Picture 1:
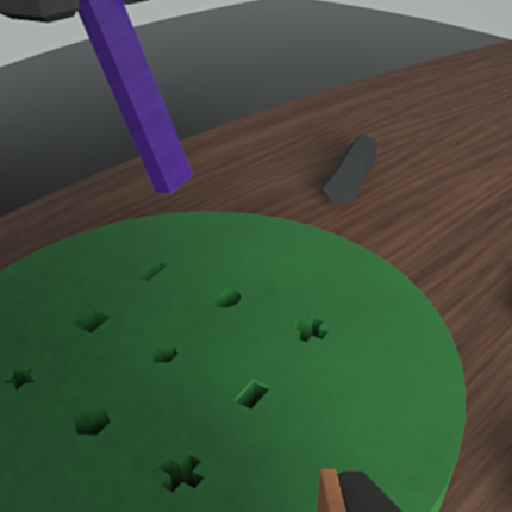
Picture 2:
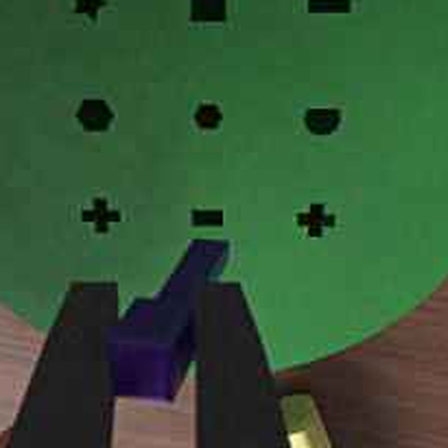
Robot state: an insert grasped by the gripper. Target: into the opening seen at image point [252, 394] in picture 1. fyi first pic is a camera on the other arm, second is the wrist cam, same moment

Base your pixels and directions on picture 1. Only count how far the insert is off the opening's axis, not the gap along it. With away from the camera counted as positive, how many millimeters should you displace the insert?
-14.0 mm
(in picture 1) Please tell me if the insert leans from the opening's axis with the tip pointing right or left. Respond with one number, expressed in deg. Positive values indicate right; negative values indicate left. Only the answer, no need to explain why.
14
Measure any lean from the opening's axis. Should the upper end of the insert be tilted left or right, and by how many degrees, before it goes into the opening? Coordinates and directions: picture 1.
Right, 14 degrees
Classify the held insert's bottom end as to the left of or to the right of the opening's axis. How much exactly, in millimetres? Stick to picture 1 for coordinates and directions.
Left, 12.0 mm
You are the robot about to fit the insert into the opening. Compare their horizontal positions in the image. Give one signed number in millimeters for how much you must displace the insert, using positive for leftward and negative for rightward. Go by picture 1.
-12.0 mm
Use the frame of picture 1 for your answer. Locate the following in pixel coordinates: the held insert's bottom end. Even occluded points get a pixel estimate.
(174, 183)
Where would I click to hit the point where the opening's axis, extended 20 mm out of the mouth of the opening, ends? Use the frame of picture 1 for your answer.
(247, 328)
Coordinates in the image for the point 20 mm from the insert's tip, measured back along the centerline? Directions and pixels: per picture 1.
(137, 96)
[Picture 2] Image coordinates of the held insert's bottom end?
(211, 249)
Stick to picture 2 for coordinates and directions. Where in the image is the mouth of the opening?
(207, 218)
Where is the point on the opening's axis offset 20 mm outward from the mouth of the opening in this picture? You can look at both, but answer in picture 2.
(204, 257)
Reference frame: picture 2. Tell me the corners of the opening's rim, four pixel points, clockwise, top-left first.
(192, 209), (222, 210), (222, 226), (193, 225)
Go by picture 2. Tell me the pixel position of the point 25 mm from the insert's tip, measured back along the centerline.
(188, 288)
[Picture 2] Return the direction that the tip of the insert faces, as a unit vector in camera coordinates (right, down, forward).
[0.19, -0.35, 0.92]
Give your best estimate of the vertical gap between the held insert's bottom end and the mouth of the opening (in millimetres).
48.7 mm
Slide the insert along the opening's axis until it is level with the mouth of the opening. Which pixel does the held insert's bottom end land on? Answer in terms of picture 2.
(220, 151)
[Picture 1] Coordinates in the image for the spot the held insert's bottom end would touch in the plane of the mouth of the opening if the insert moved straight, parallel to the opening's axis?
(198, 359)
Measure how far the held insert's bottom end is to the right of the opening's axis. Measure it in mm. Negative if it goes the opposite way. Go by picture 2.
1.5
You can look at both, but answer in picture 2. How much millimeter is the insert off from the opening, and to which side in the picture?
1.5 mm to the right
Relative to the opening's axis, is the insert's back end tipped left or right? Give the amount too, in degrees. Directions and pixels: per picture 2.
Left, 8 deg
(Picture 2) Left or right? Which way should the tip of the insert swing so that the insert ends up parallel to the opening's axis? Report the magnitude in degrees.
Left, 8 deg
